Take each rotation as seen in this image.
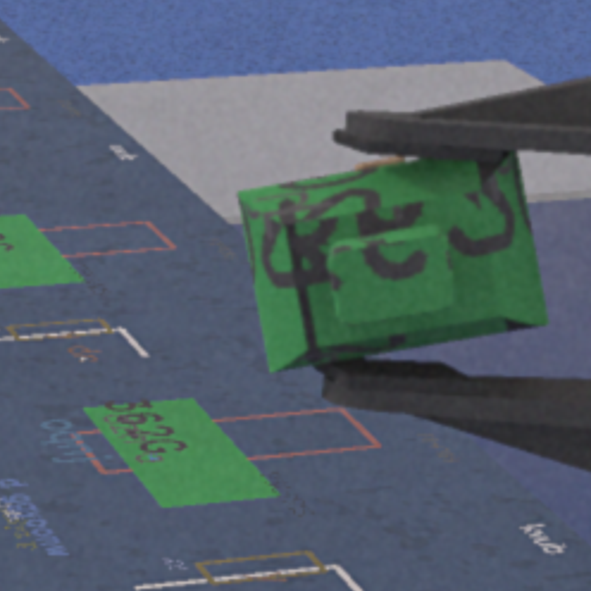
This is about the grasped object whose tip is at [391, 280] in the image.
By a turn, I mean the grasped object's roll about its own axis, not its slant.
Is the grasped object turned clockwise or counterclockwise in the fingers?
counterclockwise
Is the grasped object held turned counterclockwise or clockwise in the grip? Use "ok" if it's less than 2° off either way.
counterclockwise
